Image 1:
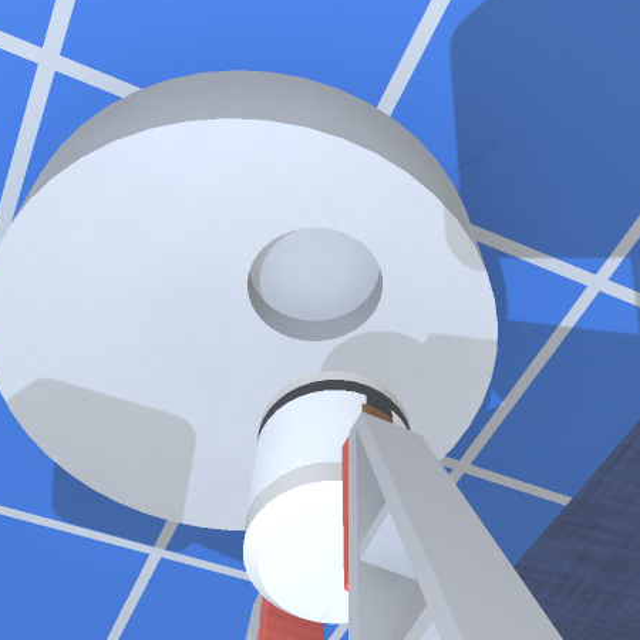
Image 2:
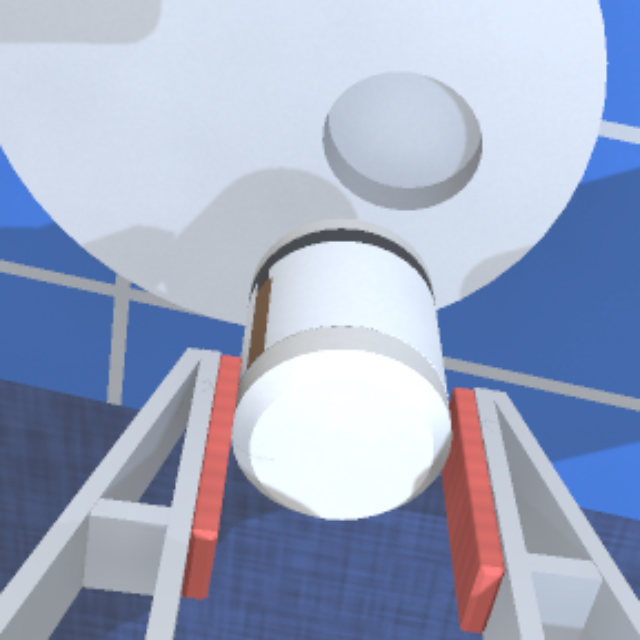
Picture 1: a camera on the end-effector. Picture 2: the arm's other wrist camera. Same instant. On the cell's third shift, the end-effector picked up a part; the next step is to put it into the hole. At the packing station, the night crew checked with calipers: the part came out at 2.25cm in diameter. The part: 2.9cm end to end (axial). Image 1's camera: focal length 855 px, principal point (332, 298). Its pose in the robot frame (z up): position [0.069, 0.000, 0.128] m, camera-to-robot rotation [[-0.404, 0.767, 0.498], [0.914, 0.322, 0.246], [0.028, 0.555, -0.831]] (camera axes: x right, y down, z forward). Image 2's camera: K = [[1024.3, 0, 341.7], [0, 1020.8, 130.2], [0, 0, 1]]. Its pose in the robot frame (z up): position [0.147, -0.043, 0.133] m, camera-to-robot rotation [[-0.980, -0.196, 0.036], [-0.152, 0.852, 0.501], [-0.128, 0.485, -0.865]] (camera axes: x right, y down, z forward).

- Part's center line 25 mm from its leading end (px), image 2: (341, 425)
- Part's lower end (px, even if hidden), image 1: (334, 429)
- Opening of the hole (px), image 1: (315, 286)
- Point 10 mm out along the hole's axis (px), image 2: (396, 178)

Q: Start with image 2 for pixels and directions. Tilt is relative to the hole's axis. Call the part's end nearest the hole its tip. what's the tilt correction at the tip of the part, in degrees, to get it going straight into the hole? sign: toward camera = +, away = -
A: +5°

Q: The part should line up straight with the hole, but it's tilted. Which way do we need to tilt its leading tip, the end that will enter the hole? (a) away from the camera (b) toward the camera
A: b
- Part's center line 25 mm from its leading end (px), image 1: (335, 544)

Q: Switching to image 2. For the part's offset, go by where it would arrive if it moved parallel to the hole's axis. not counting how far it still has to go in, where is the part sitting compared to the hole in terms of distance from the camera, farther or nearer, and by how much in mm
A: farther, 5 mm
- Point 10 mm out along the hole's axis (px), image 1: (315, 319)
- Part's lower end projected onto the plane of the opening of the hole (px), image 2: (367, 164)
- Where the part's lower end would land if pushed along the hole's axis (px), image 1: (329, 314)
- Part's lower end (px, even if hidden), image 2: (341, 287)
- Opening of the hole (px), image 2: (401, 143)

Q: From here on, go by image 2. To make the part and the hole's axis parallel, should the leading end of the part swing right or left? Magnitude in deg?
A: Right, 7°

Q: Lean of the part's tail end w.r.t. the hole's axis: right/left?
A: Right
